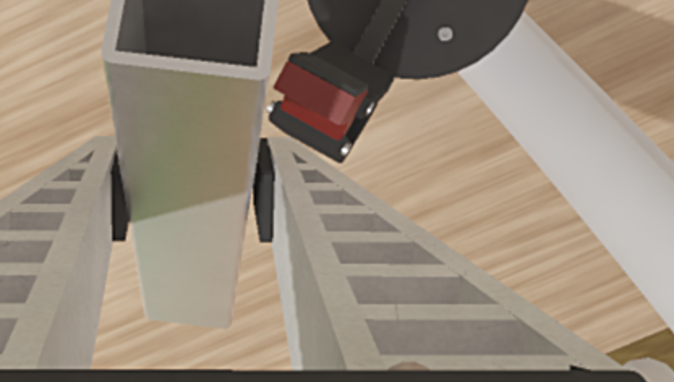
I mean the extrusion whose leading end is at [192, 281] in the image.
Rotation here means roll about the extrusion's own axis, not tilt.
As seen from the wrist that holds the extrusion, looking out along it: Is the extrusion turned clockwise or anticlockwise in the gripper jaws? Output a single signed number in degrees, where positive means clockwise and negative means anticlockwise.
7
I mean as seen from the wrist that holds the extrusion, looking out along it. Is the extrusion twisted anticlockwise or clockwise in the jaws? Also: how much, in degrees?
Clockwise, 7°
